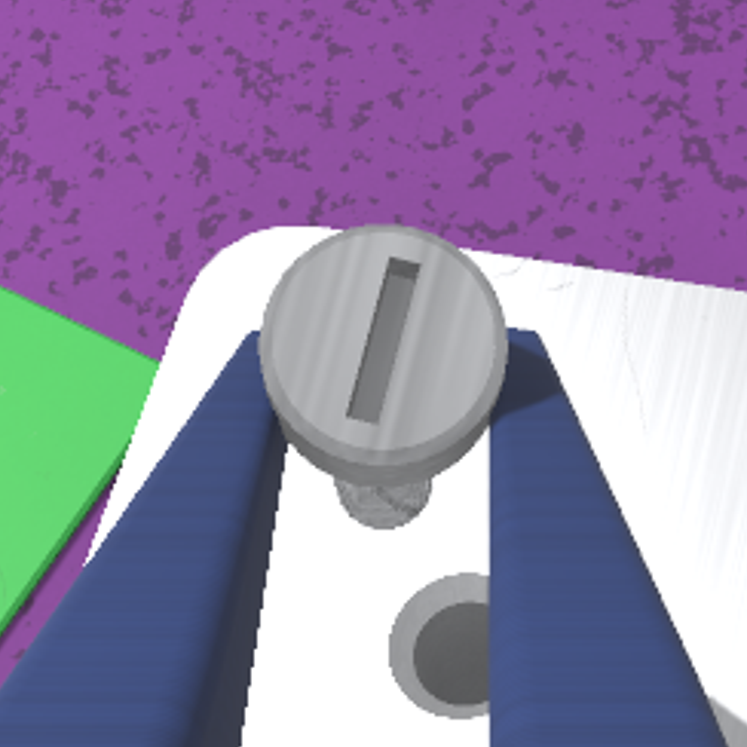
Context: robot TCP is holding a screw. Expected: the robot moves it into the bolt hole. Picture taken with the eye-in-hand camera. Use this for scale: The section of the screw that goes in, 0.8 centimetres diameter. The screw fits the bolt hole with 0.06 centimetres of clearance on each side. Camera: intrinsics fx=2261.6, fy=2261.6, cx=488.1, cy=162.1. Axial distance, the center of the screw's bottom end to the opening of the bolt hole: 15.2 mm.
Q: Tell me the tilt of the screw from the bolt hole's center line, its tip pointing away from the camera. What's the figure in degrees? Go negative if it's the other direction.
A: 18
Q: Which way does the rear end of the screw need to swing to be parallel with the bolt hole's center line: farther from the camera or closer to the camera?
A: farther
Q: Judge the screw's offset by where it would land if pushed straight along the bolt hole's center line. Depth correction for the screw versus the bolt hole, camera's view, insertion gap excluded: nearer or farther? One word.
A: nearer
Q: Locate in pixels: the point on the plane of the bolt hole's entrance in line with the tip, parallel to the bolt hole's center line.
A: [414, 562]
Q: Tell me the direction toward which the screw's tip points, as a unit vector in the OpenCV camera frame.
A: [-0.04, 0.32, 0.94]
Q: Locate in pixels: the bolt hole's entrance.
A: [464, 644]
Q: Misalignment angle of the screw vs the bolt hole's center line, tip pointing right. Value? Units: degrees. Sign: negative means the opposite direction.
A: -4
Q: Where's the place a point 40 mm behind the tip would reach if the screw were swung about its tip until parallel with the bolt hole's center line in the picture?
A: [280, 209]
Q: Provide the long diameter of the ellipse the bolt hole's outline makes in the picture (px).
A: 111 px
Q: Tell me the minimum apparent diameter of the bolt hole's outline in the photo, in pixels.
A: 102 px
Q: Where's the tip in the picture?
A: [383, 482]
